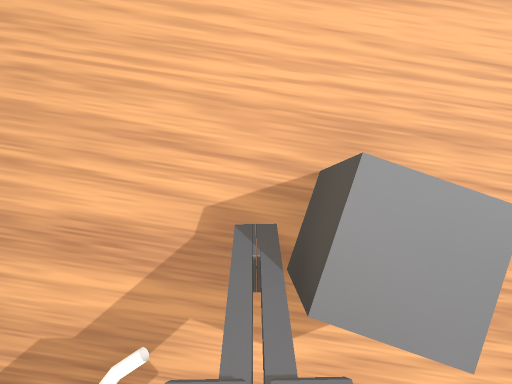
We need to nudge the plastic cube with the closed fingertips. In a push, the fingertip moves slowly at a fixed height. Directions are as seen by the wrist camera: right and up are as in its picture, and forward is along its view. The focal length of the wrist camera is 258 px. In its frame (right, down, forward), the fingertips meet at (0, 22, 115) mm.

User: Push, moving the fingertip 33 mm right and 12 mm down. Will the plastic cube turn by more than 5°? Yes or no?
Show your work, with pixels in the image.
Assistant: The push goes from (256, 241) to (329, 267).
In the image, it goes mostly right.
The center of mass is at (377, 246). Projected to the push's height, it's at (363, 241).
The push's line passes below the center of mass.
Pushing right, below the center of mass, turns it counterclockwise.
Answer: Yes

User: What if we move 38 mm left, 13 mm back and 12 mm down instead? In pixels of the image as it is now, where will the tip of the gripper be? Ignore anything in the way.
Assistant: (160, 279)

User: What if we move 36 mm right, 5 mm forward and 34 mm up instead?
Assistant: (332, 165)

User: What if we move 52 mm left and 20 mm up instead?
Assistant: (138, 196)
